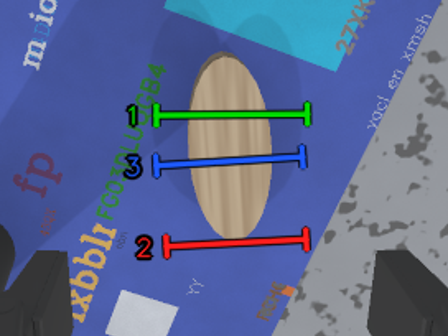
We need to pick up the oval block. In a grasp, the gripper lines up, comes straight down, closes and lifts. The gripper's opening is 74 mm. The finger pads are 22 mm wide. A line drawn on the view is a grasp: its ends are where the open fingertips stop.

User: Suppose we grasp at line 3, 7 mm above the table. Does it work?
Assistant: Yes.
